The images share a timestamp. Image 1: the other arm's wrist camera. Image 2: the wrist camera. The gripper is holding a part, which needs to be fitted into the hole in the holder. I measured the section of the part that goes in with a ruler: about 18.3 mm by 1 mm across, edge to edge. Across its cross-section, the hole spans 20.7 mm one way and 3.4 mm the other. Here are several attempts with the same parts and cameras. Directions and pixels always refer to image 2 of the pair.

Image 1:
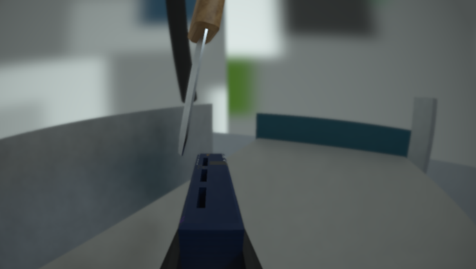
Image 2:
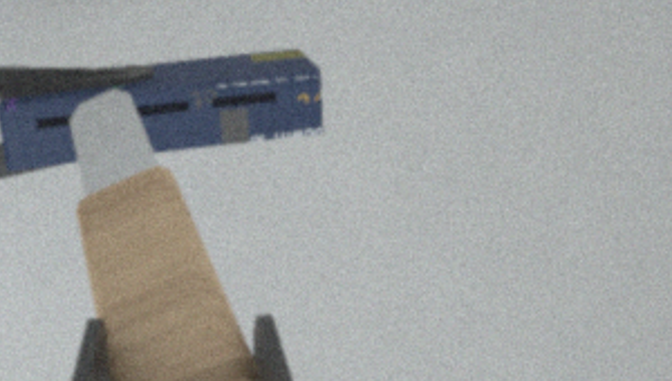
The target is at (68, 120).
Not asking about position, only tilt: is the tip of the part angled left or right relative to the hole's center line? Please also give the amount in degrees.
left, 12°
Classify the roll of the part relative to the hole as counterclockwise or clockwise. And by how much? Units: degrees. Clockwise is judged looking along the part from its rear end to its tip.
counterclockwise, 16°
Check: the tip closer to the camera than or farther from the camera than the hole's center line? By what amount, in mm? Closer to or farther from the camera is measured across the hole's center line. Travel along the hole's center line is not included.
closer, 14 mm
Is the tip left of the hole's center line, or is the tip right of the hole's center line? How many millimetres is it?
right, 6 mm

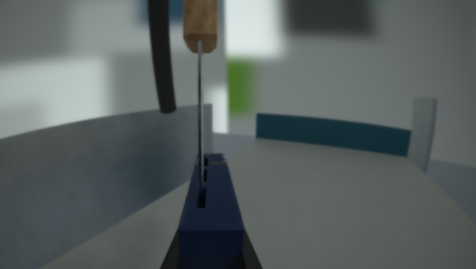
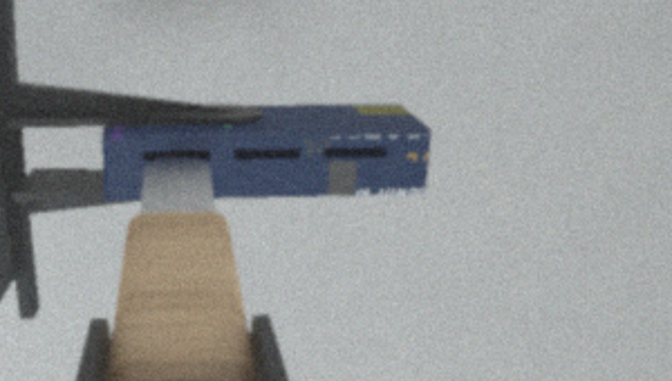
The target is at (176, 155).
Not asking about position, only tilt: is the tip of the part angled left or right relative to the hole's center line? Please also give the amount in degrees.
0°
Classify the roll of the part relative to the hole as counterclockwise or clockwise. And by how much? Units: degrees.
0°
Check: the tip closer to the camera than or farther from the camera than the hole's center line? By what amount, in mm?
0 mm
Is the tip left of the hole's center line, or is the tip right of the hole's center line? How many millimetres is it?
0 mm

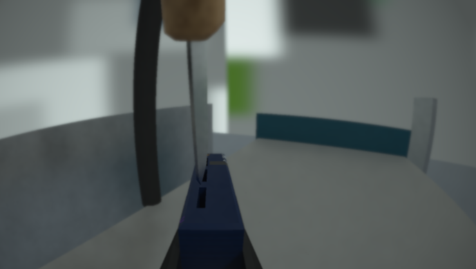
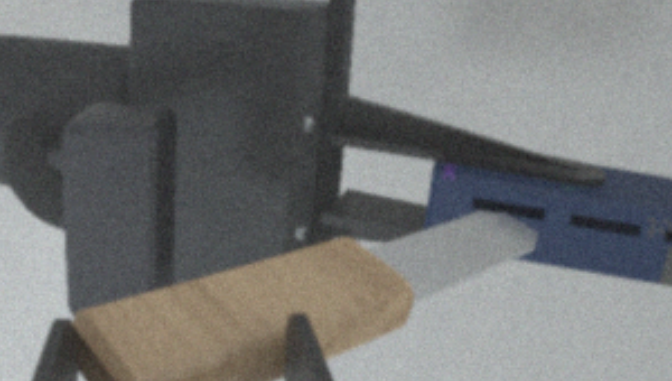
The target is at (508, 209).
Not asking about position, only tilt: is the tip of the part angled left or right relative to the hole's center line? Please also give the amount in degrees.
right, 32°
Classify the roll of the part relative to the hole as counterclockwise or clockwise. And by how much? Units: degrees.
clockwise, 10°
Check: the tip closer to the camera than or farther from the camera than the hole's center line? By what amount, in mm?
farther, 1 mm
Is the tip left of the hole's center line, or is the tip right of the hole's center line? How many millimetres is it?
right, 3 mm

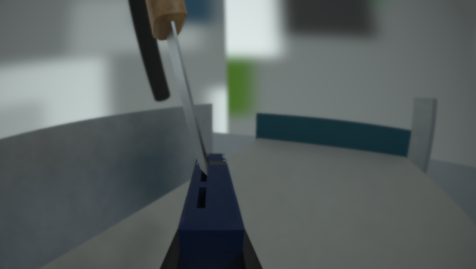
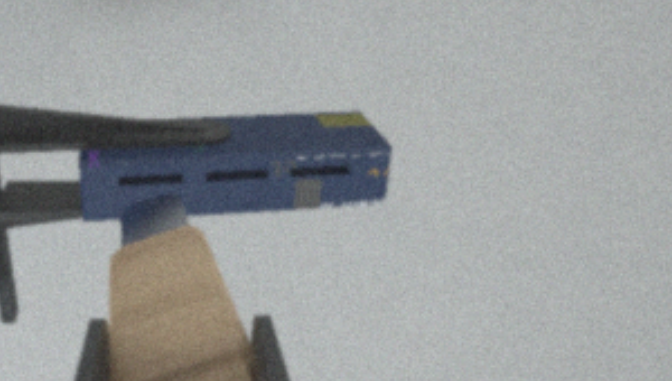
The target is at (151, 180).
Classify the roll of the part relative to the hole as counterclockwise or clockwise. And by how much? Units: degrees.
counterclockwise, 16°
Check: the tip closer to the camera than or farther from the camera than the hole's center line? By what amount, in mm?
farther, 1 mm
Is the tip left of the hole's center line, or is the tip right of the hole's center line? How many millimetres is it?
left, 2 mm
